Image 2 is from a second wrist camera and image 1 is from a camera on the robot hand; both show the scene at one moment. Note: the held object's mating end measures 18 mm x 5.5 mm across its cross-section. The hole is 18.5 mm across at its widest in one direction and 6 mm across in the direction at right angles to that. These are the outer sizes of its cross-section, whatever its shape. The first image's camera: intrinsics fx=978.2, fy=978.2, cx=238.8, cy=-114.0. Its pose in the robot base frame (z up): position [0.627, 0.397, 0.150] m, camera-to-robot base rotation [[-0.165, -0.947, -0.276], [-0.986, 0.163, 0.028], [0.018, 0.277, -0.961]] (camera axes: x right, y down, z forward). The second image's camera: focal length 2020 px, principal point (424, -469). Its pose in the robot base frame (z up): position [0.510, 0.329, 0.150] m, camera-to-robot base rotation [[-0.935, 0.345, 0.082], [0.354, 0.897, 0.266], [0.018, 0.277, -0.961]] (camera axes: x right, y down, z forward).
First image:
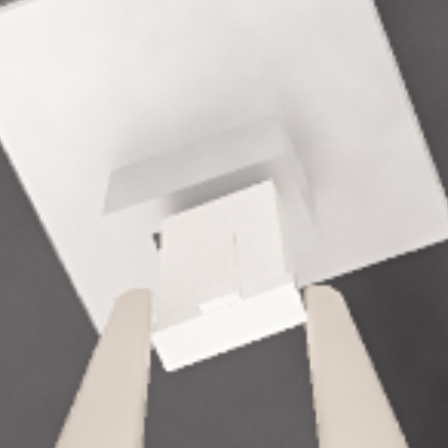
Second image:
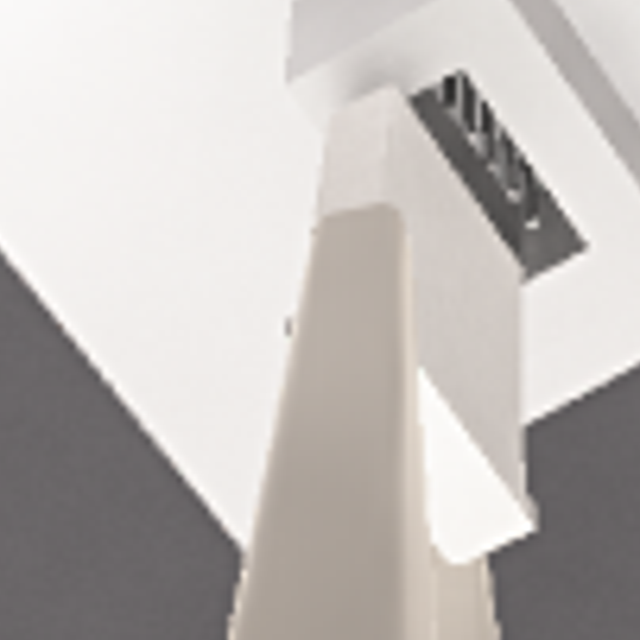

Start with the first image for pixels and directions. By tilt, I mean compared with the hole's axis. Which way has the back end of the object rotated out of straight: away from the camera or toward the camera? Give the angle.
Toward the camera, 3°
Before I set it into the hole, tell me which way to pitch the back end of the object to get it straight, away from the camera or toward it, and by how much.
Away from the camera by 3°
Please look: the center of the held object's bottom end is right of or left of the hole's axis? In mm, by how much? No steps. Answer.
1.6 mm right
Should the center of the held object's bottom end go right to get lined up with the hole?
No
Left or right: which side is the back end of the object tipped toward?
Right
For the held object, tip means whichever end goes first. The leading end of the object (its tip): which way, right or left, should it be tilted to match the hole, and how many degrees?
Right, 2°
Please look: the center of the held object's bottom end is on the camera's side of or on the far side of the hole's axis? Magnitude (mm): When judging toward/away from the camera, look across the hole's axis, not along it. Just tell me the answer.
4.9 mm to the camera's side
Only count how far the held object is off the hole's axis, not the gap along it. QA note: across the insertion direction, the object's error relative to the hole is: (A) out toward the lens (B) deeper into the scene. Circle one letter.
A
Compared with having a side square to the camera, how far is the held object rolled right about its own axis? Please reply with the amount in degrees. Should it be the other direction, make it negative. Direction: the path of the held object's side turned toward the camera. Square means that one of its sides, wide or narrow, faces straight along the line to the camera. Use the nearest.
-18
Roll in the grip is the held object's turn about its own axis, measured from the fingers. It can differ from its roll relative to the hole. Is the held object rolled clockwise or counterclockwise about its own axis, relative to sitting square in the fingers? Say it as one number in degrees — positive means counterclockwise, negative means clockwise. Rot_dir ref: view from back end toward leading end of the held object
20
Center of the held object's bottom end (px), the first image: (223, 213)
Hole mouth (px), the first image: (212, 231)
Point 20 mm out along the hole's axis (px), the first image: (211, 320)
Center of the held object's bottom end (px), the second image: (426, 189)
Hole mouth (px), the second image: (493, 178)
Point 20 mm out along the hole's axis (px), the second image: (508, 355)
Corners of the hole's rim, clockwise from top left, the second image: (393, 106), (461, 67), (589, 248), (523, 284)
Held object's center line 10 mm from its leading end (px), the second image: (420, 272)
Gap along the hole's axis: 2.4 mm
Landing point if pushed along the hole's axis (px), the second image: (425, 171)
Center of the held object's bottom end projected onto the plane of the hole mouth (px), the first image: (223, 204)
